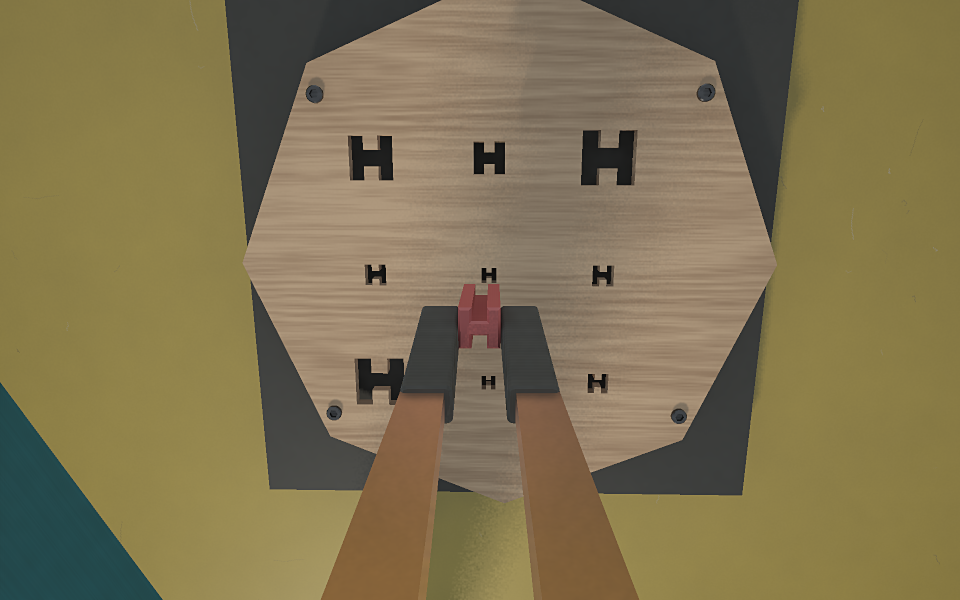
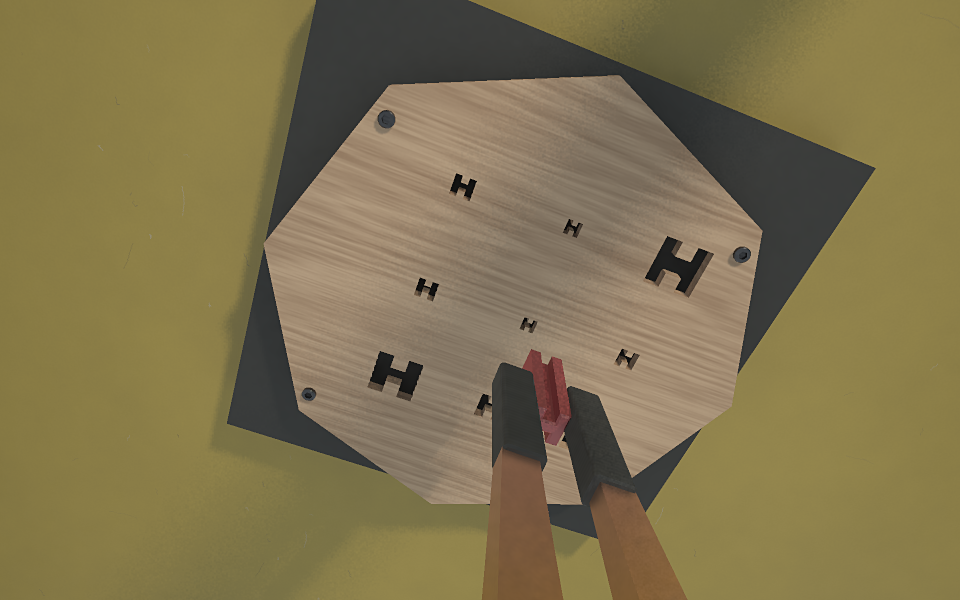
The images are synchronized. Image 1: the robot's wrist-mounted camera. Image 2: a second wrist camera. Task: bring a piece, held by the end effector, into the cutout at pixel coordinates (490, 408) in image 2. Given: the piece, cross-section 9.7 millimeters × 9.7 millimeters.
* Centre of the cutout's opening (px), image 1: (489, 158)
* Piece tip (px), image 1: (481, 300)
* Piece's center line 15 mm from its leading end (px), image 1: (480, 313)
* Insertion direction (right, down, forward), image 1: [0.02, -0.22, 0.98]
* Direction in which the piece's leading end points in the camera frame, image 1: [0.02, -0.22, 0.98]
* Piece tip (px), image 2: (539, 366)
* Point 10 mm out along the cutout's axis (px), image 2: (489, 424)
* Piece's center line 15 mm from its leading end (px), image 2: (542, 395)
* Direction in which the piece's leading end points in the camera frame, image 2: [0.04, -0.42, 0.91]
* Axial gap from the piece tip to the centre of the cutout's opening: 29.0 mm
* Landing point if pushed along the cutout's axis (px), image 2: (535, 322)
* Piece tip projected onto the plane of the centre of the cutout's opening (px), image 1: (483, 281)

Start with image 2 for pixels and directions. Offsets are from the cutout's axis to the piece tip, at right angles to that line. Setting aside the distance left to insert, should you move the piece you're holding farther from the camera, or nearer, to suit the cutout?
Farther

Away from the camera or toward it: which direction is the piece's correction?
Away from the camera.

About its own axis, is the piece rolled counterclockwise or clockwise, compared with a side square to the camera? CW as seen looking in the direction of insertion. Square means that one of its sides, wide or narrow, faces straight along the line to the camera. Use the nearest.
Clockwise

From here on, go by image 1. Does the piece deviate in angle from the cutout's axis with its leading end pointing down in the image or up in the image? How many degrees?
0.0 deg
